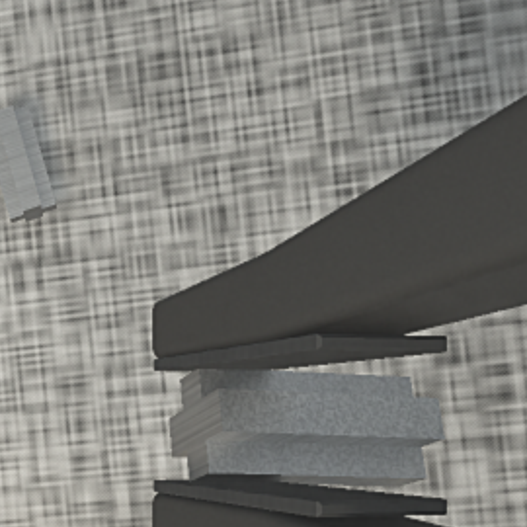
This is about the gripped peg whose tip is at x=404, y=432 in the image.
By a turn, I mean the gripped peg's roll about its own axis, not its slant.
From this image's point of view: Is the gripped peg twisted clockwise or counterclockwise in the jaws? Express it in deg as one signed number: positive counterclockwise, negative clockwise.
15
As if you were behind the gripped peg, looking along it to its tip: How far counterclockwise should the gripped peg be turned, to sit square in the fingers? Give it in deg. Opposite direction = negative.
-15
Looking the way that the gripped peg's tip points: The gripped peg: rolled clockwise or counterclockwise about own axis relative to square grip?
counterclockwise
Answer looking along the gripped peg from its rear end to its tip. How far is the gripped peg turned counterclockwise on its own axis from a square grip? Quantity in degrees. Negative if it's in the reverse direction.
15
